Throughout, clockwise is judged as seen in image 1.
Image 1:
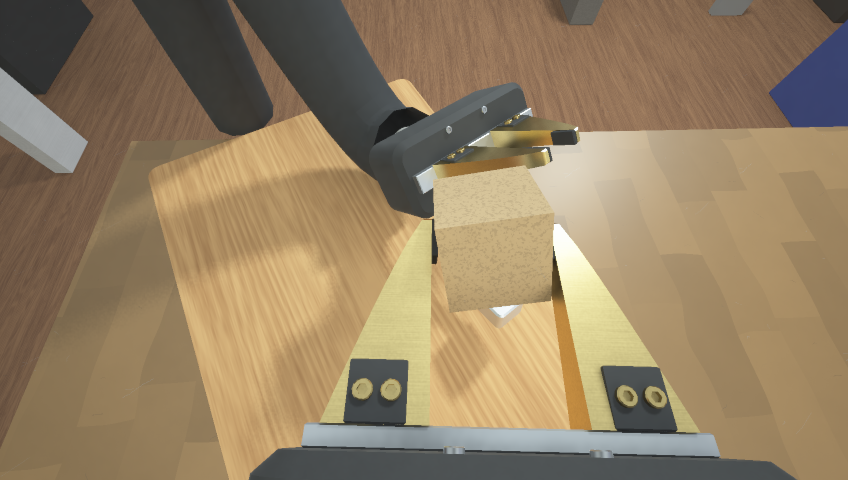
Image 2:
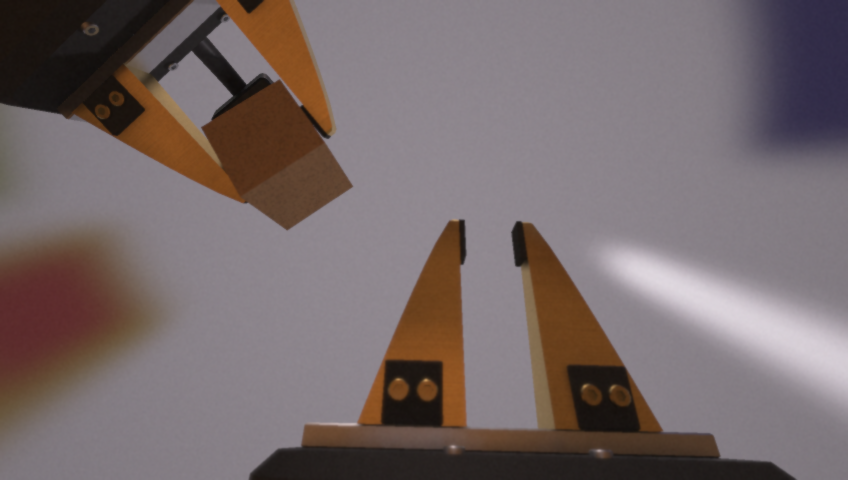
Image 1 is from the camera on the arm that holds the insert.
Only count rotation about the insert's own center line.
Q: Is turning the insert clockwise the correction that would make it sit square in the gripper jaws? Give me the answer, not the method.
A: yes
